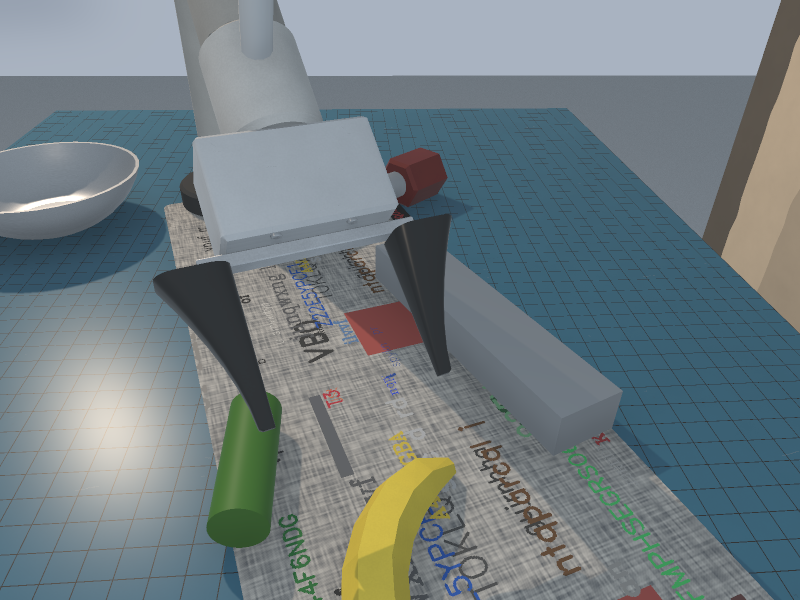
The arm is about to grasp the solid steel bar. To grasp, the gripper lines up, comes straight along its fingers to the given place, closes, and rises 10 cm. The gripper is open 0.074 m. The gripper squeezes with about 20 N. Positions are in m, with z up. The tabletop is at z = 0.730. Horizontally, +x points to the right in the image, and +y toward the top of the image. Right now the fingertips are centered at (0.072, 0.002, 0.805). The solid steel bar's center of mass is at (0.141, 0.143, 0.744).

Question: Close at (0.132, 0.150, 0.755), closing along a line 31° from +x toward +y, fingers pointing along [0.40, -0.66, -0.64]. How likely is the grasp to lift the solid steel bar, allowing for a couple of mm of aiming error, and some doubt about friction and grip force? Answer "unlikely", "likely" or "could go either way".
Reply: could go either way
